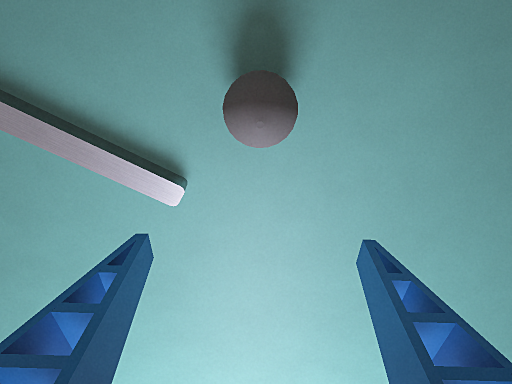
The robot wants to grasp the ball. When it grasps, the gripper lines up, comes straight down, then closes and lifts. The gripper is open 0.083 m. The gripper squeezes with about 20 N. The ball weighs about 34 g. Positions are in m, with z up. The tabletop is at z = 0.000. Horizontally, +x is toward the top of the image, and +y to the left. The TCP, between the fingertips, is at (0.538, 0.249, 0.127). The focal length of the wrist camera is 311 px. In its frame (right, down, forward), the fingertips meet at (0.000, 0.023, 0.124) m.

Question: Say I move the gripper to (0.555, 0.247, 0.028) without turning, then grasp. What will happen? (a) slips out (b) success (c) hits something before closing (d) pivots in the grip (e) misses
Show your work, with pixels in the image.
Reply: Open fingertips: (194, 115) and (326, 118)
Their height above the table: 0.028 m
Way in: clear.
The fingers overlap it by 0.020 m from their tips.
Width at the pads: 0.045 m
Once gripped, the pads press on it about 10° from head-on.
Weight: about 34 g
Center of mass: (260, 110), 0.003 m horizontally from the middle of where it's gripped
The pads can hold that.
Answer: b

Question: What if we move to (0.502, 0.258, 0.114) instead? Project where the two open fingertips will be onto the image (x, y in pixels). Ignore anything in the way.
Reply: (153, 280) and (319, 284)

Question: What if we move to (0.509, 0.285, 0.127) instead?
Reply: (84, 291) and (268, 296)

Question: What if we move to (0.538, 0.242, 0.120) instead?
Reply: (172, 235) and (372, 241)

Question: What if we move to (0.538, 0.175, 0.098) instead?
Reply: (325, 205) and (502, 210)
